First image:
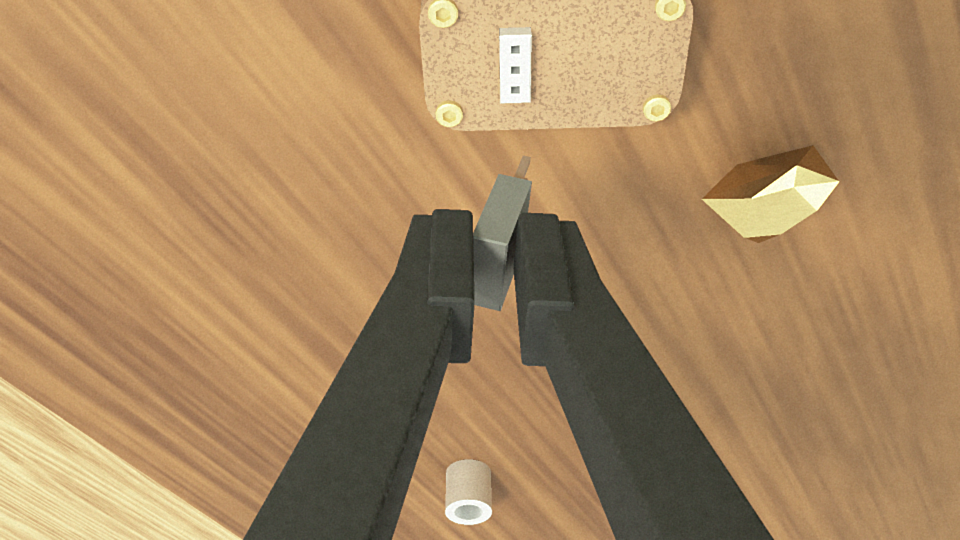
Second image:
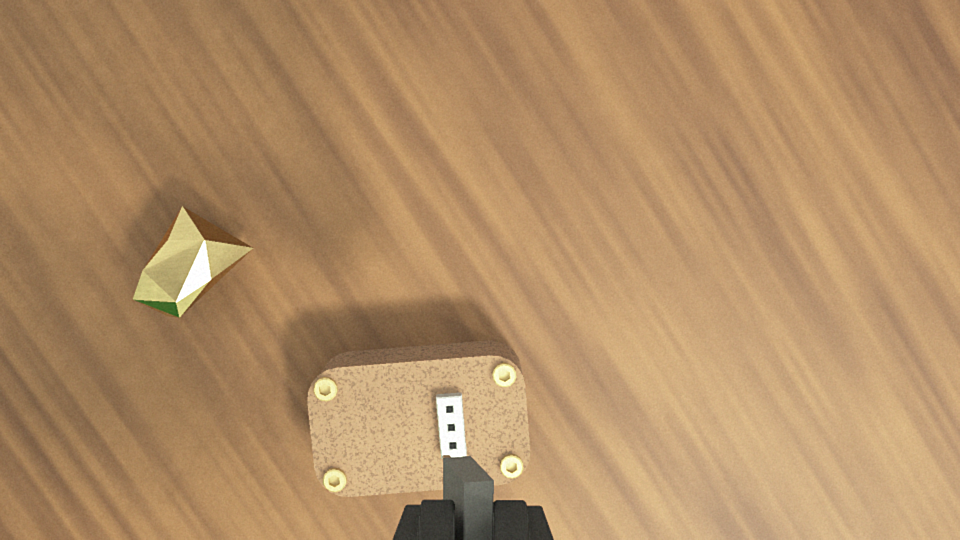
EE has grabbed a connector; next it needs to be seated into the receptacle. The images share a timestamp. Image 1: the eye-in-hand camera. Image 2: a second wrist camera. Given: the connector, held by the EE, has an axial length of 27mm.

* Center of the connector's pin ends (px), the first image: (523, 180)
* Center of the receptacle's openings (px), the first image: (515, 71)
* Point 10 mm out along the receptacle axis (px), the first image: (517, 95)
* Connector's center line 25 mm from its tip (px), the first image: (489, 269)
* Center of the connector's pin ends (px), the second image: (445, 480)
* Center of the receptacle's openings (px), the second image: (451, 427)
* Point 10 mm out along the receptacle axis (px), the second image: (449, 439)
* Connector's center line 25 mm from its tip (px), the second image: (476, 519)
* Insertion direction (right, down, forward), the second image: [0.00, -0.11, 0.99]
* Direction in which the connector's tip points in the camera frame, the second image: [-0.28, -0.08, 0.96]
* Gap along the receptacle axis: 40 mm
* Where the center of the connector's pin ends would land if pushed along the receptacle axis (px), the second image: (451, 428)
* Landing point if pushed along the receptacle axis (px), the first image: (515, 70)
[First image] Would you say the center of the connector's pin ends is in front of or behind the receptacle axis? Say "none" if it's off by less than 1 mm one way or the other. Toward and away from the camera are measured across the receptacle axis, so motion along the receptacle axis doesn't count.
none
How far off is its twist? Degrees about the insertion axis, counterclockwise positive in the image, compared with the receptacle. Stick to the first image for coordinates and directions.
-5
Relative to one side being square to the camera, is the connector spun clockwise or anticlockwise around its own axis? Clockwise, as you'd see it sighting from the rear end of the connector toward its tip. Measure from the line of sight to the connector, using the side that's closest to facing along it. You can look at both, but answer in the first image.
Anticlockwise
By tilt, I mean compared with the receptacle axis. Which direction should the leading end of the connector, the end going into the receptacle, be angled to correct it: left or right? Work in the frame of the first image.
left
